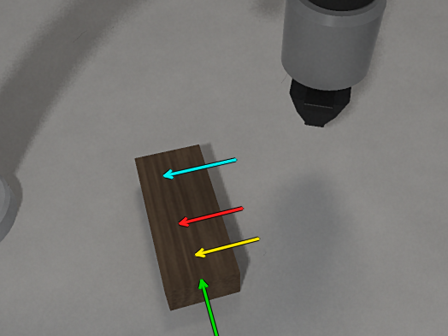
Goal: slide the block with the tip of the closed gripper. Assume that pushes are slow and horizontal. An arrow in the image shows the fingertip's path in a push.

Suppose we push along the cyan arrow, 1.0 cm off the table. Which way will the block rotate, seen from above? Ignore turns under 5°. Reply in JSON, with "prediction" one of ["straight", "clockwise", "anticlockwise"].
{"prediction": "anticlockwise"}

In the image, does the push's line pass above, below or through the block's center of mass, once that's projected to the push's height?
Above it
